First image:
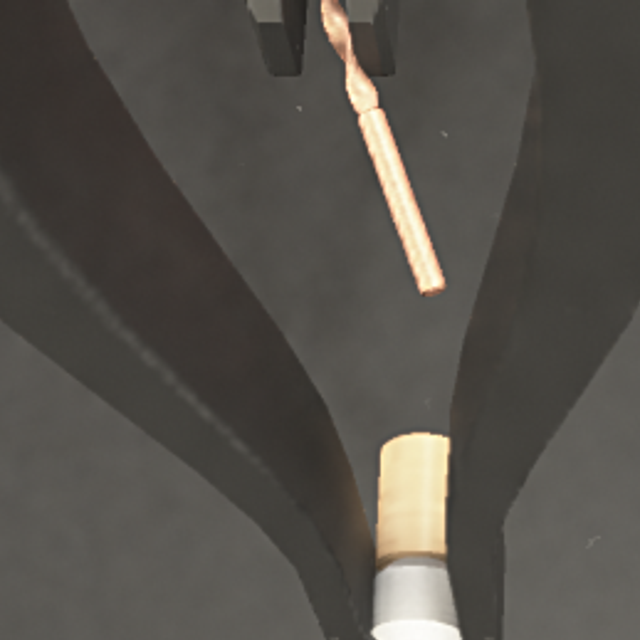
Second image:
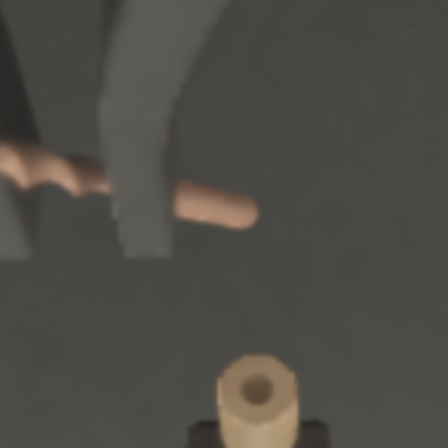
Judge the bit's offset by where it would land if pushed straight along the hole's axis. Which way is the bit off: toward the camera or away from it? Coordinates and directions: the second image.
Away from the camera, 10 mm.

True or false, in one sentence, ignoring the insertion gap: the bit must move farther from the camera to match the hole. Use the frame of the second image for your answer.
False, it must not move farther from the camera.

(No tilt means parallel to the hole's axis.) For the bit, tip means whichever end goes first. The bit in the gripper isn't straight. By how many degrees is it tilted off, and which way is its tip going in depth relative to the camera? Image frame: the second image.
22°, tip away from the camera

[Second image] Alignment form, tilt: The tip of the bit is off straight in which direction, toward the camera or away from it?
The tip is off straight by 22° away from the camera.

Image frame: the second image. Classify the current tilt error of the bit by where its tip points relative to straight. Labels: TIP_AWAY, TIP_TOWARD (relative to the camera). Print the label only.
TIP_AWAY

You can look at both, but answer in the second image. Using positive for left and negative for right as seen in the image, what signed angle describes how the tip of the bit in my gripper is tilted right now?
-21°

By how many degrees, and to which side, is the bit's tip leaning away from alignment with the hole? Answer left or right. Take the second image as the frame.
21 degrees, right

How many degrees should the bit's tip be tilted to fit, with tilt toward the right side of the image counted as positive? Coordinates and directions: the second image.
-21°
